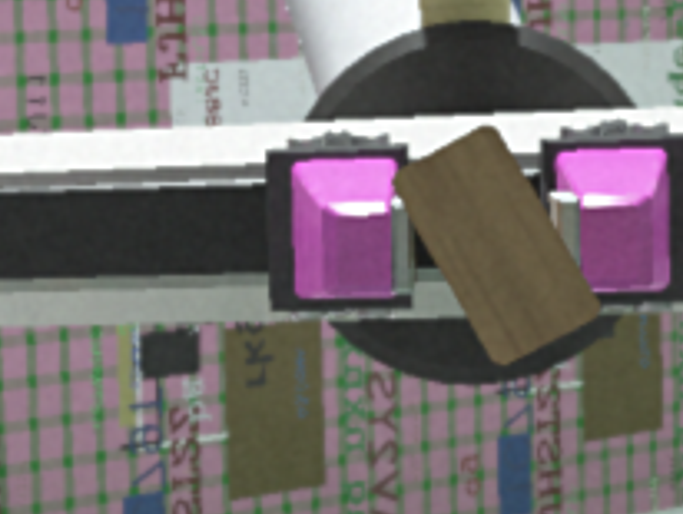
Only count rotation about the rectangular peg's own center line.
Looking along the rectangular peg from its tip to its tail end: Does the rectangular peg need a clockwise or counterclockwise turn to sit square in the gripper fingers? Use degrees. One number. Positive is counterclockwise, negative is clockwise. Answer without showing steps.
-28
